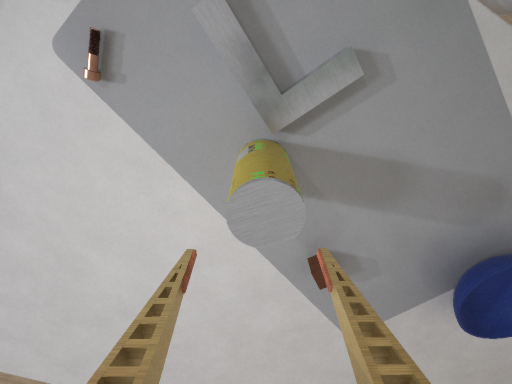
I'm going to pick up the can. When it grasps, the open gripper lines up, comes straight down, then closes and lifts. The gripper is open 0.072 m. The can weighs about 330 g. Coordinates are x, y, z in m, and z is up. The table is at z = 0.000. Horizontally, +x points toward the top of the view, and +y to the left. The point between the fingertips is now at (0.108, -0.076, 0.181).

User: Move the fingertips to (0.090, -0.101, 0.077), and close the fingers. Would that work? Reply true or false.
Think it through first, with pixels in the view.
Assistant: Open fingertips: (245, 197) and (318, 197)
Their height above the table: 0.077 m
Way in: a finger hits the can at (243, 220).
Answer: false

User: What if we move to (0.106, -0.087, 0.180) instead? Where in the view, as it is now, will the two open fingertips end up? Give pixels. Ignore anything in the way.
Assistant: (215, 253) and (334, 252)

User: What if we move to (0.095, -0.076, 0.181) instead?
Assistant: (198, 267) and (314, 267)

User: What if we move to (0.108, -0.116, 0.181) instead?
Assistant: (263, 251) and (383, 251)

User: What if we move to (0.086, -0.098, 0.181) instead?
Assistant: (235, 279) and (348, 278)
